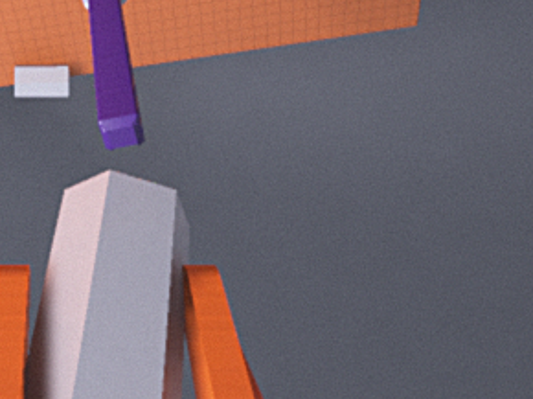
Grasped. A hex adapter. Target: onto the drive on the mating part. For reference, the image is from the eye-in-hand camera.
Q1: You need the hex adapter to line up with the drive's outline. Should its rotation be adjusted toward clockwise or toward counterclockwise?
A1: It should be adjusted toward clockwise.
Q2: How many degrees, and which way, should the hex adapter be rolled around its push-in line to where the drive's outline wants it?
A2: 3° clockwise.
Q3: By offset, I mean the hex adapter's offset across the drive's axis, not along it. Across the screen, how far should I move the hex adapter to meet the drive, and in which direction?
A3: 0.8 mm to the right
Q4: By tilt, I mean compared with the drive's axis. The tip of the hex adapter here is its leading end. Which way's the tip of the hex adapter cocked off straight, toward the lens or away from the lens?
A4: Toward
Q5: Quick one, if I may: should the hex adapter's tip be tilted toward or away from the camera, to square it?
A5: Away
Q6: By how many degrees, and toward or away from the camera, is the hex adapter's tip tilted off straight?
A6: 7 degrees, toward the camera.
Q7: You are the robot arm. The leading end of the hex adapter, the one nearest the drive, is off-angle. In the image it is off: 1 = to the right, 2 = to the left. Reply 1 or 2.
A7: 1
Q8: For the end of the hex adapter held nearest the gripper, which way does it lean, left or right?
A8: left
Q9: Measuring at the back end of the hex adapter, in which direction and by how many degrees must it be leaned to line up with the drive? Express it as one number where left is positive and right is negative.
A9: -13°
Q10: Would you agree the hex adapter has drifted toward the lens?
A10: Yes
